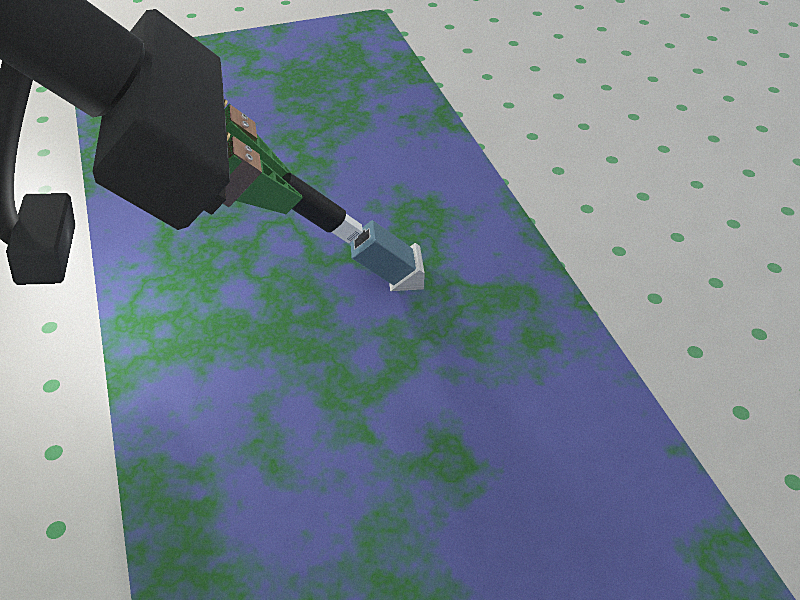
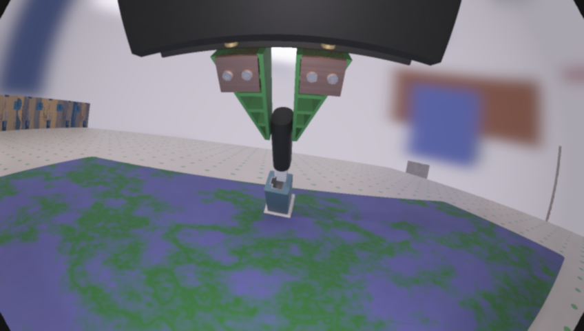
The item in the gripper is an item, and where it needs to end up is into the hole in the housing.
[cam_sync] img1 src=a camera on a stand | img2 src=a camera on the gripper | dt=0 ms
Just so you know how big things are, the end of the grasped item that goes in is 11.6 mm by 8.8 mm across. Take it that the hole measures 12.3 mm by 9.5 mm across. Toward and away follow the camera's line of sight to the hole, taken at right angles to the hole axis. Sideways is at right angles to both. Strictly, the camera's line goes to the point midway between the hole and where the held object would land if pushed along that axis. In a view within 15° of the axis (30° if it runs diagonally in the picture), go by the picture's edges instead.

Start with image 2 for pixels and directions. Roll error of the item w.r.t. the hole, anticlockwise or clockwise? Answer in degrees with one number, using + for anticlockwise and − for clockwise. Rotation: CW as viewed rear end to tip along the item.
1.3
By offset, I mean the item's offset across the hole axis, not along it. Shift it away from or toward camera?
Toward
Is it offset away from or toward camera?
Away
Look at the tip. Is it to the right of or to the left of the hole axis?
right
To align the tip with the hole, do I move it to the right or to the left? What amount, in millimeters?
3.1 mm left
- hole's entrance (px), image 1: [361, 238]
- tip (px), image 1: [355, 234]
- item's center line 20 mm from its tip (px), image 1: [330, 217]
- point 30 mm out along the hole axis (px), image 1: [324, 213]
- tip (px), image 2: [282, 175]
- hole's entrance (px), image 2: [278, 181]
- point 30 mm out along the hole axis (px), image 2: [277, 156]
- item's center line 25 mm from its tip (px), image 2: [282, 152]
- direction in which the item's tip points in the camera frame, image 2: [-0.03, 0.62, 0.79]
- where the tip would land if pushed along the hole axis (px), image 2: [282, 180]
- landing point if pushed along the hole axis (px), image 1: [364, 240]
